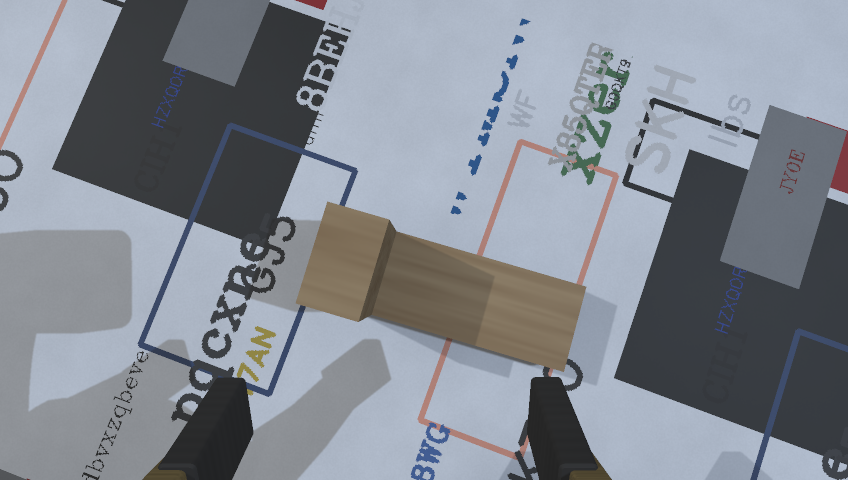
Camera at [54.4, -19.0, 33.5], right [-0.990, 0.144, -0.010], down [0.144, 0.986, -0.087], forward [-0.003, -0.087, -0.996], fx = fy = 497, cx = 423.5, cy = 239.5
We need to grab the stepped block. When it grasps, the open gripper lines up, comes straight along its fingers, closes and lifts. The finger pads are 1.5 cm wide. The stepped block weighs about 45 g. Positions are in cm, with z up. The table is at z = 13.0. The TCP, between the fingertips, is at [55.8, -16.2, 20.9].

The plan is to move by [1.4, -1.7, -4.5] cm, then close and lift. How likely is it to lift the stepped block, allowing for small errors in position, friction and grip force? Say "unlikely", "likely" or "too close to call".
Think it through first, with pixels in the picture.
Open fingertips: [252, 328] and [454, 328]
Their height above the table: 3.4 cm
Way in: clear.
The fingers overlap it by 0.7 cm from their tips.
They only catch its edge, so the first finger pushes it aside.
Answer: unlikely

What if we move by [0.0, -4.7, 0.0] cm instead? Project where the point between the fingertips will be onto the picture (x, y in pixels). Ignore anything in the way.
[363, 220]

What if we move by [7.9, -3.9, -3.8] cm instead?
[146, 293]
